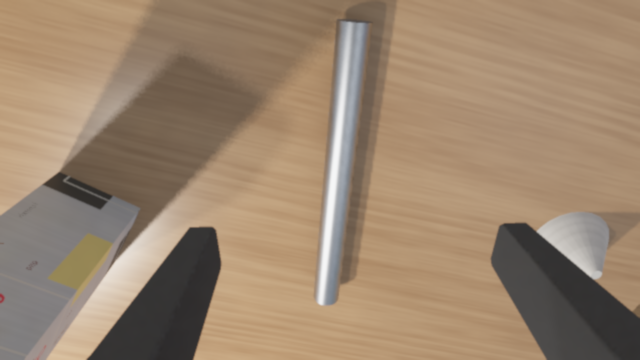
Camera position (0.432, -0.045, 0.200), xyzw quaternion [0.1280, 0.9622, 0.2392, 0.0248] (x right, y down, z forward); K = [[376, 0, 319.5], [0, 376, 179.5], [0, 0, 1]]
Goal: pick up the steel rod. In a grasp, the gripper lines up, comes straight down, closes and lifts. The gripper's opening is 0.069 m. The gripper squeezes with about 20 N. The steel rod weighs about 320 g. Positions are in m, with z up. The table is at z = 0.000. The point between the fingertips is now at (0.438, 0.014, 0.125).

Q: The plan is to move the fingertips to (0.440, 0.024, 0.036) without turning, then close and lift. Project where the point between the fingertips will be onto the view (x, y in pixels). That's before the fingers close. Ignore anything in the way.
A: (337, 144)

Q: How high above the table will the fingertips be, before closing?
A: 0.036 m

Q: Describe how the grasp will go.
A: The fingers miss it, and close on air.

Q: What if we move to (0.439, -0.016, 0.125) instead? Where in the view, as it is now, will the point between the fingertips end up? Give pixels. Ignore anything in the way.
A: (319, 138)

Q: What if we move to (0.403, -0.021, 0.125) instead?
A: (489, 69)
